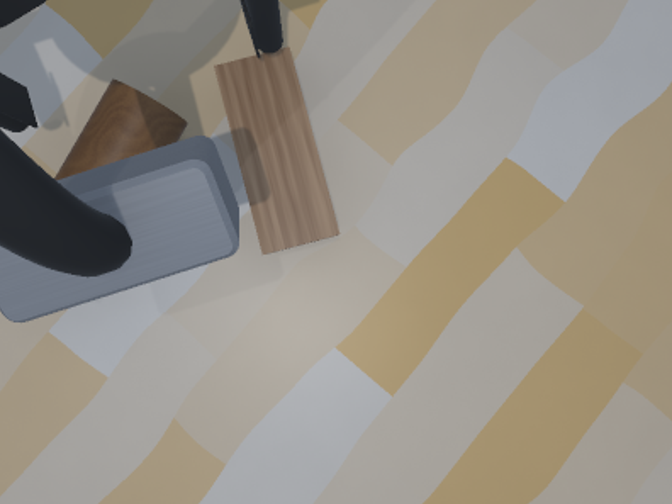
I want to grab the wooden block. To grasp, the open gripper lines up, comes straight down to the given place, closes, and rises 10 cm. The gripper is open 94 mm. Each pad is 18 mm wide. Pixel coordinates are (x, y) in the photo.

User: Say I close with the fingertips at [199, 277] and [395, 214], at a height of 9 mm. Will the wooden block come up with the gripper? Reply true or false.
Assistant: true
